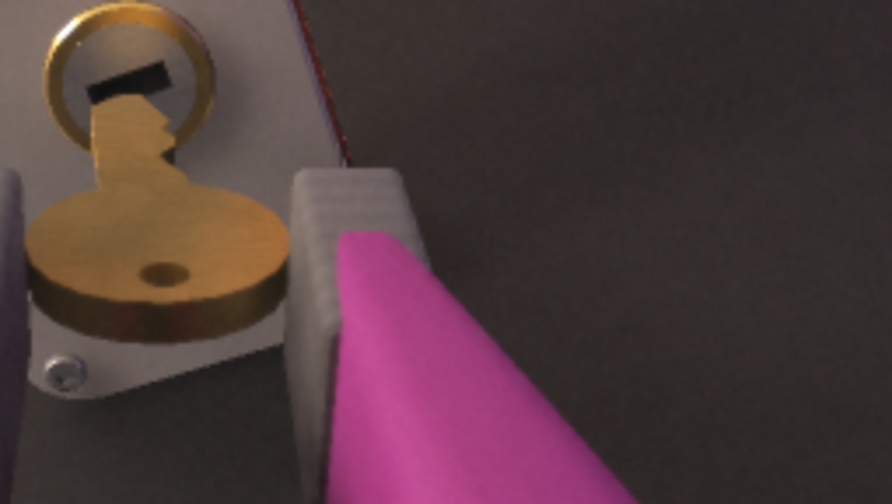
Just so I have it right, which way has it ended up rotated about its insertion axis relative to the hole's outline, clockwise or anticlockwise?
Clockwise
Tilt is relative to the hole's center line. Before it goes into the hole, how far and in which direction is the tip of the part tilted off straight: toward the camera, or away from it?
2.9° away from the camera
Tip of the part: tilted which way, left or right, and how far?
4.8° to the left
